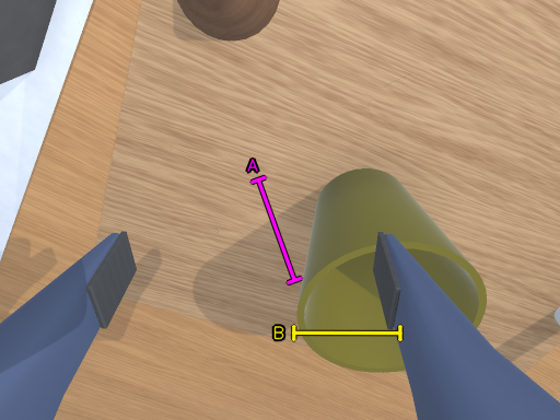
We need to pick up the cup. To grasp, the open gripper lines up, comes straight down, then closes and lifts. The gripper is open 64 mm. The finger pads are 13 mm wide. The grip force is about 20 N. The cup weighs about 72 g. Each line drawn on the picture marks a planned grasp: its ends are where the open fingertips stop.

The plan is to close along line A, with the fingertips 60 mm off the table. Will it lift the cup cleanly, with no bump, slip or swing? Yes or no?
No
